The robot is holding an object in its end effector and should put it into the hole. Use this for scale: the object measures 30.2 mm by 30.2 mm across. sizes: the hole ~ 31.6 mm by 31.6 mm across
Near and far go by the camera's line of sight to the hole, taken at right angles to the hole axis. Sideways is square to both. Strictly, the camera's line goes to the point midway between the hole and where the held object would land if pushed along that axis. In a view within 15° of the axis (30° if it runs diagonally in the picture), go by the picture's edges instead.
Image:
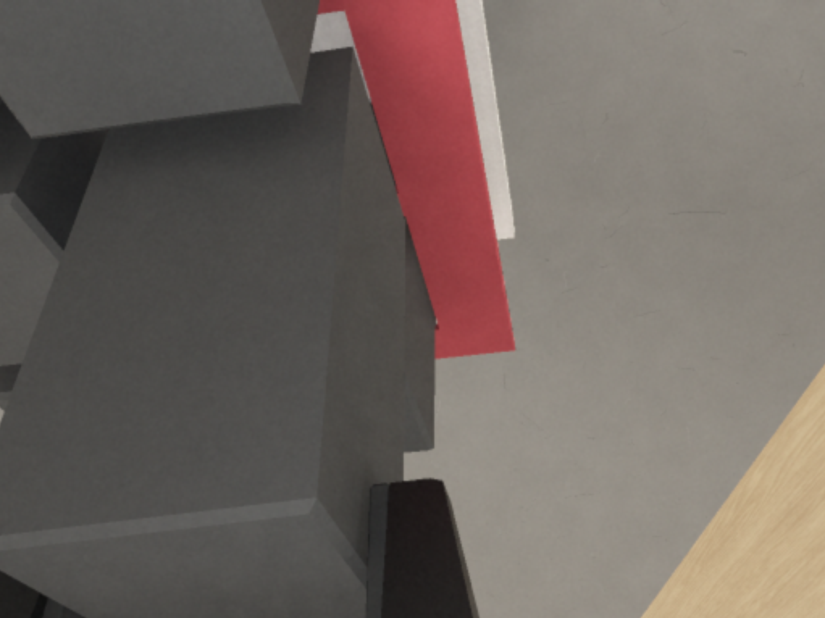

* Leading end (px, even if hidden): (281, 154)
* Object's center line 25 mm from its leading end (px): (262, 278)
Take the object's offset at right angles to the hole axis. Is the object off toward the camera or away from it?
toward
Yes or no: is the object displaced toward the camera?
Yes
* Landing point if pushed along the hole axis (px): (287, 121)
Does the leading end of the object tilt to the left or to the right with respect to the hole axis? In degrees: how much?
1 deg left
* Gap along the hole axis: 8 mm
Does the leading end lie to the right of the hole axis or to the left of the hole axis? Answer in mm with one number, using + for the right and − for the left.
2
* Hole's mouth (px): (273, 125)
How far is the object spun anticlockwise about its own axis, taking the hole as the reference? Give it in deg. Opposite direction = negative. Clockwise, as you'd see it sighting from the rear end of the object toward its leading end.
0
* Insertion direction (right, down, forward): [-0.04, -0.82, 0.57]
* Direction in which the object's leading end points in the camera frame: [-0.07, -0.82, 0.57]
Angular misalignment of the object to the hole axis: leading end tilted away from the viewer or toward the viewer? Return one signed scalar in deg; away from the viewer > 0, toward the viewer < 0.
1
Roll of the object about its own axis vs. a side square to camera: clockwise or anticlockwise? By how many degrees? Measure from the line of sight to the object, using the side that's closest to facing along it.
27 deg anticlockwise
